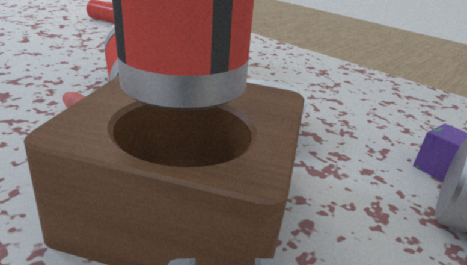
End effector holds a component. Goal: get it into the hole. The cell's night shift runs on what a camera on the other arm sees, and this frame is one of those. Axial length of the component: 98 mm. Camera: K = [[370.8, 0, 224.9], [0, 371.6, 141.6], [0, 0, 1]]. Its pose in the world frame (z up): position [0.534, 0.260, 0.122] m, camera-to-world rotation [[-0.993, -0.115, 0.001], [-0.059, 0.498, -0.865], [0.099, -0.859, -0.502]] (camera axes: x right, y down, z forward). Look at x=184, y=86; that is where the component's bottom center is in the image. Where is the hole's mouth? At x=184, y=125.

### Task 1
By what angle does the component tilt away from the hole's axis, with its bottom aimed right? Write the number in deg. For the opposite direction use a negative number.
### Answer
2
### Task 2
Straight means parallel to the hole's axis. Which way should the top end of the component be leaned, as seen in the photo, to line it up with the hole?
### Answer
Right
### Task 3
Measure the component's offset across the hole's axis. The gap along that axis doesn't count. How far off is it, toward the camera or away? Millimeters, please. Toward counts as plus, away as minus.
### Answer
+2.2 mm
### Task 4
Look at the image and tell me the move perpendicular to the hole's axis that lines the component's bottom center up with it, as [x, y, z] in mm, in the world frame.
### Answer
[-0.5, -2.3, 0.0]
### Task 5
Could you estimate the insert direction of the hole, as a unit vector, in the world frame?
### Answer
[0.00, 0.00, -1.00]
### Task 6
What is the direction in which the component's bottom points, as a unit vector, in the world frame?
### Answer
[-0.04, 0.00, -1.00]
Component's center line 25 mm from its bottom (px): x=184, y=18
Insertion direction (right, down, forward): [-0.10, 0.86, 0.50]
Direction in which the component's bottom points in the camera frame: [-0.06, 0.86, 0.50]
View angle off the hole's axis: 62°
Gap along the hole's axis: 18.2 mm
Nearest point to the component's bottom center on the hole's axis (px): x=186, y=83
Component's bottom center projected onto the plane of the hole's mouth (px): x=182, y=127
